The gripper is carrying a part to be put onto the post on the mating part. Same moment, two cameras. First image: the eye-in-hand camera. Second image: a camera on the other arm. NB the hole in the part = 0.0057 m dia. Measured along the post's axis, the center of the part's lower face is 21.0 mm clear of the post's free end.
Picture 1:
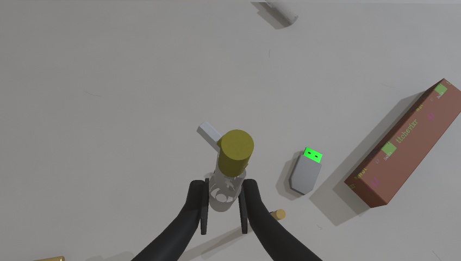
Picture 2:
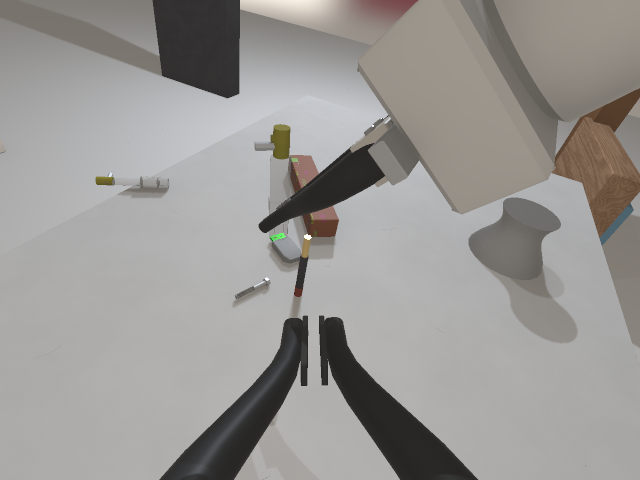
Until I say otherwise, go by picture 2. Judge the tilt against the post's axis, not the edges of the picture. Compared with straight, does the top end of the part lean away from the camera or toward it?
away
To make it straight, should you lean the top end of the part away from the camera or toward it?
toward
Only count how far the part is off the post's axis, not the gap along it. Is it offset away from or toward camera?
Toward
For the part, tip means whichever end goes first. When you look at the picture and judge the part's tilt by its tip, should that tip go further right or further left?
The tip should go further left.
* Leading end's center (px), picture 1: (220, 199)
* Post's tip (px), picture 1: (281, 213)
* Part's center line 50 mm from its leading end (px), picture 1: (230, 166)
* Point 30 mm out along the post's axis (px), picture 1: (298, 207)
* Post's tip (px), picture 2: (307, 237)
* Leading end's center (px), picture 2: (278, 235)
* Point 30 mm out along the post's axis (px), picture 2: (313, 202)
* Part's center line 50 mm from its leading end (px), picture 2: (280, 161)
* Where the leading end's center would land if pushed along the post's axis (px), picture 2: (276, 259)
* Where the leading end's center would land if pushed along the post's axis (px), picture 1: (218, 205)
